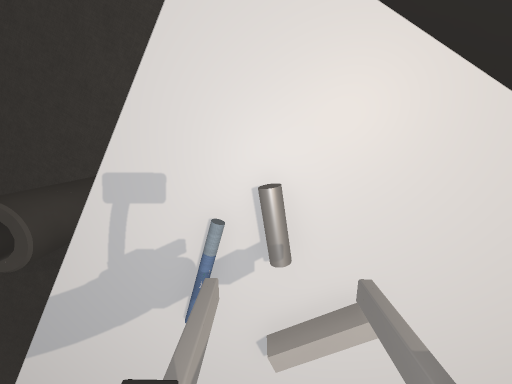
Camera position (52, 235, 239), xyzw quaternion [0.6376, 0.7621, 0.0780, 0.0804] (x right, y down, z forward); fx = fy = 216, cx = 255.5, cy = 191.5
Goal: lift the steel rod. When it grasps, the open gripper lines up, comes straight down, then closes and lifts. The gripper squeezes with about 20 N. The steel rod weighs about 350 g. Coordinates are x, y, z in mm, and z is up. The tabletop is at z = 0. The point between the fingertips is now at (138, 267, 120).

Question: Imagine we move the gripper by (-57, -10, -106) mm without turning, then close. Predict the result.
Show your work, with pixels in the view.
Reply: Open fingertips: (235, 174) and (318, 173)
Their height above the table: 14 mm
Way in: clear.
Between the pads: nothing. They close 3 mm to the side of it.
Answer: The fingers miss it, and close on air.
